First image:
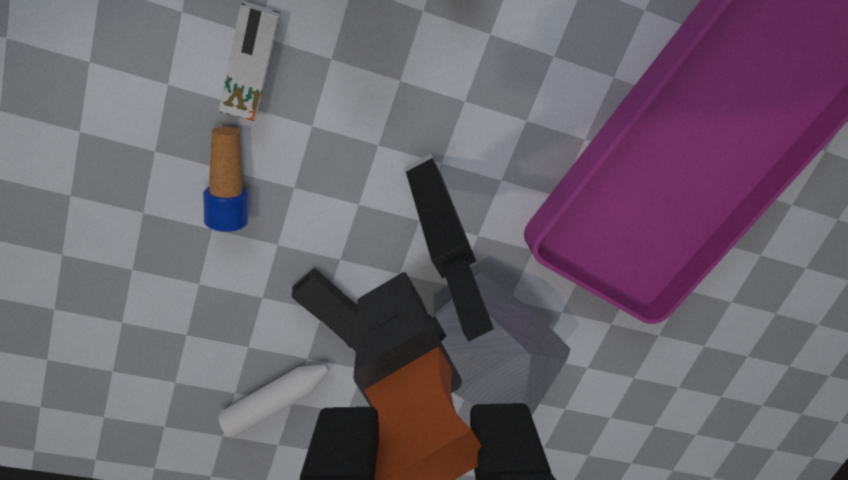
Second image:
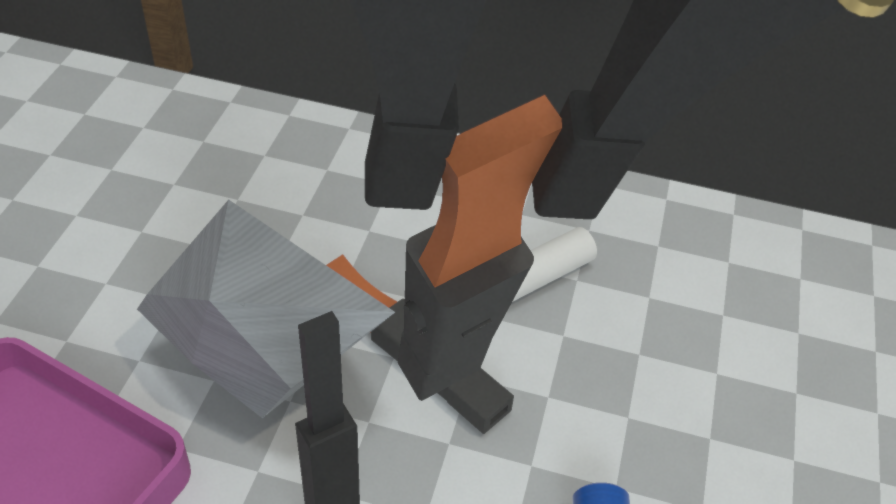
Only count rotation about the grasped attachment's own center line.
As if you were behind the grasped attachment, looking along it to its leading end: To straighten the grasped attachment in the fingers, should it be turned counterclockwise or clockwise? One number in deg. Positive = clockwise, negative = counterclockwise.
28.7
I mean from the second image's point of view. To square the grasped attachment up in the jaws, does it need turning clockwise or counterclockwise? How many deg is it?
28.7 degrees clockwise
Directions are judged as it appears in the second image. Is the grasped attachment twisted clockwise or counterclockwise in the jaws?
counterclockwise
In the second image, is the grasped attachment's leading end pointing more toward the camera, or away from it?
away
